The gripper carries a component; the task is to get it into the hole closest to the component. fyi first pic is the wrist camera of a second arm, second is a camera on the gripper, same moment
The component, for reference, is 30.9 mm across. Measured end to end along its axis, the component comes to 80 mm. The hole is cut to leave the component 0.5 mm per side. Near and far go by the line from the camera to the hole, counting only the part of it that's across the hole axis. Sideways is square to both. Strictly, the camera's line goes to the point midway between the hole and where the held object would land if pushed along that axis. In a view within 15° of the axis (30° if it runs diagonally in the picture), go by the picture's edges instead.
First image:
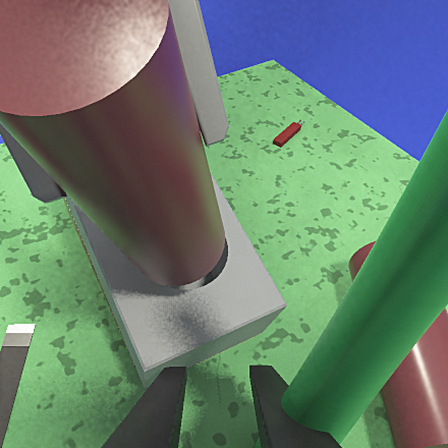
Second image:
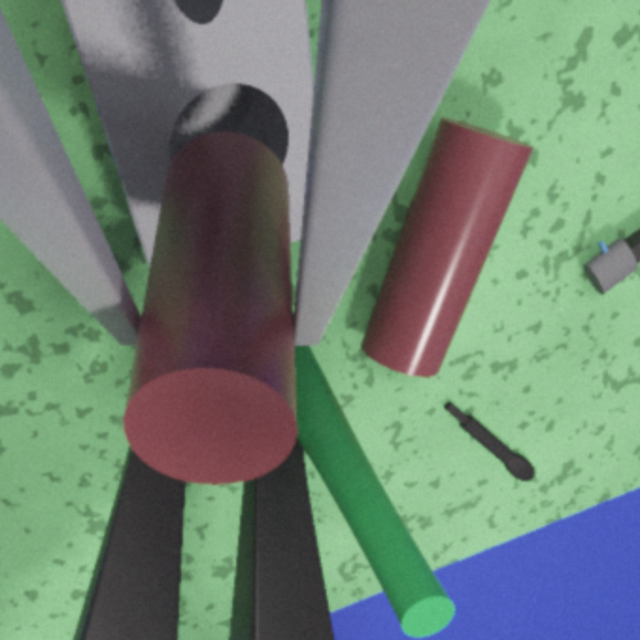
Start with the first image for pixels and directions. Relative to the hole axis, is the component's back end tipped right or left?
Left

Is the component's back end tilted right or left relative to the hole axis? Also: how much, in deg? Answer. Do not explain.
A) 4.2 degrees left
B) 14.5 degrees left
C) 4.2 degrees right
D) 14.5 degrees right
B
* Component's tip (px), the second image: (227, 192)

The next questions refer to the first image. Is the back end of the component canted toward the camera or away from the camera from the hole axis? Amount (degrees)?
7.5 degrees toward

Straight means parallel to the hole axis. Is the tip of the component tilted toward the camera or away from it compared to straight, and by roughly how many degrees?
Away from the camera, 7.5°
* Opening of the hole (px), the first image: (184, 247)
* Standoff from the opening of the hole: 0.0151 m
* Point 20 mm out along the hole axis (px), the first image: (189, 219)
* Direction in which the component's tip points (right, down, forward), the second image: [0.00, -0.77, 0.64]
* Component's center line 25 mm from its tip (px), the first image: (157, 203)
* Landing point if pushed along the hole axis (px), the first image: (174, 259)
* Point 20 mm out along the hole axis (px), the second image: (250, 186)
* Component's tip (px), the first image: (176, 239)
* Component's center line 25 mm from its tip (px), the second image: (222, 252)
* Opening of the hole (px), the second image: (229, 147)

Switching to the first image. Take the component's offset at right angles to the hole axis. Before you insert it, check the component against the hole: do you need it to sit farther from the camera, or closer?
Farther
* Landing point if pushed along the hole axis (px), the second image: (212, 163)
